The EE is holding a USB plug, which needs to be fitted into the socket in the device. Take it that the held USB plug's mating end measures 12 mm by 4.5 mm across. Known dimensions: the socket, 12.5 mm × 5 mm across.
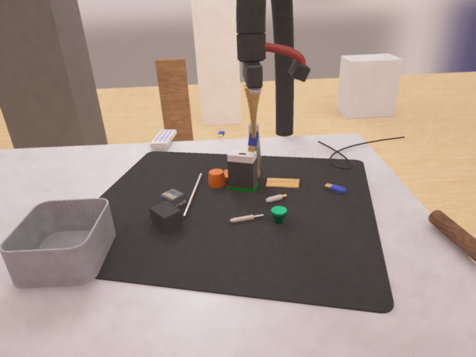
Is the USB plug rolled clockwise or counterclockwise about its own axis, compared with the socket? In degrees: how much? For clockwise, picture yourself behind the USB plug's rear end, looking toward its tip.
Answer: Can't tell exactly from this view: somewhere between 17° clockwise and 54° counterclockwise. A closer look or another angle would help.
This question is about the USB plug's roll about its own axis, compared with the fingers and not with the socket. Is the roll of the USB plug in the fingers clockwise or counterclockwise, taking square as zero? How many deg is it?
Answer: Can't tell exactly from this view: probably between 45° clockwise and 26° counterclockwise. I'd look again from closer, or from another side.
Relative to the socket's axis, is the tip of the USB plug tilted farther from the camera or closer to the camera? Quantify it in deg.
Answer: Unclear from this view: probably between 10° closer and 29° farther. A closer look or another angle would help.
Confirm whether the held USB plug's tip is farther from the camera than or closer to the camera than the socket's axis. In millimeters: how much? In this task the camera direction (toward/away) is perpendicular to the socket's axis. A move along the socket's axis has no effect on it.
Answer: Can't tell exactly from this view: probably between 8.0 mm closer and 12.0 mm farther. I'd look again from closer, or from another side.
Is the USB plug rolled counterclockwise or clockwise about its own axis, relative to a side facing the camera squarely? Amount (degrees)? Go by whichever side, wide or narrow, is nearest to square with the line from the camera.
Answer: Hard to tell from this view: probably between 7° clockwise and 64° counterclockwise. I'd look again from closer, or from another side.
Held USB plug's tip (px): (250,151)
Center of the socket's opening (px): (242,153)
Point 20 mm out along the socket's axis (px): (242,143)
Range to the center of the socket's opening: 68.8 cm
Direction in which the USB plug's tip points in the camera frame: [-0.18, 0.92, 0.35]
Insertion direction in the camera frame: [0.04, 0.89, 0.45]
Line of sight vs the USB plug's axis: 74°
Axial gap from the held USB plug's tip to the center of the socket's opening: 2.5 mm
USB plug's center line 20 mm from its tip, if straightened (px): (250,141)
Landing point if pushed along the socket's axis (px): (250,153)
